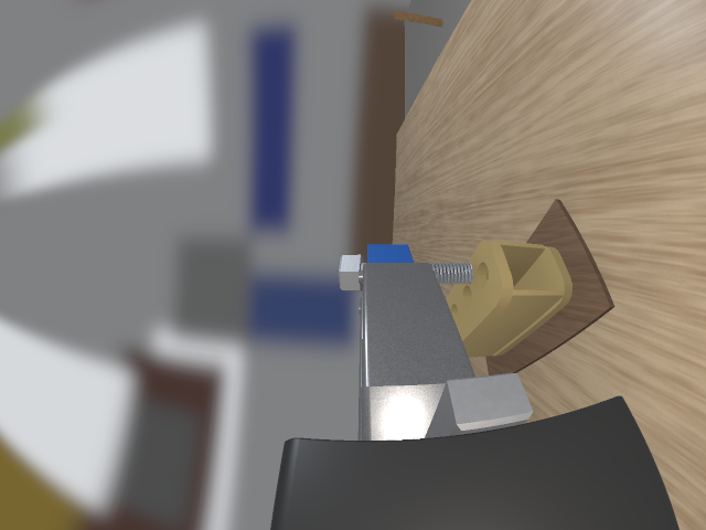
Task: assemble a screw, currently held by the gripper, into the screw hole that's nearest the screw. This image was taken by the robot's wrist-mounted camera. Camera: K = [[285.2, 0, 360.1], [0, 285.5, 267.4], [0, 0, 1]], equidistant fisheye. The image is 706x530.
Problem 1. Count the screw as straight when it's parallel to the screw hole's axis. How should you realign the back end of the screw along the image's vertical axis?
Tilt it up
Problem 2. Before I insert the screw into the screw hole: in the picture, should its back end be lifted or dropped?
Lifted
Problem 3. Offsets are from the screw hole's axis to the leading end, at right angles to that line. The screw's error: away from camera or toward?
Away from the camera.
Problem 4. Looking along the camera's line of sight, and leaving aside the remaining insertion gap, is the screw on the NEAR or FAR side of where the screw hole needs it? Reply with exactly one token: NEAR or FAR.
FAR
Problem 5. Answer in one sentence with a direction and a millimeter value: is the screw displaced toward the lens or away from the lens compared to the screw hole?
It is displaced 6.8 mm away from the lens.
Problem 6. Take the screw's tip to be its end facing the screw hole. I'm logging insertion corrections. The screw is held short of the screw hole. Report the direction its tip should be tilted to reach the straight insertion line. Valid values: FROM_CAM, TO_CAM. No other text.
FROM_CAM
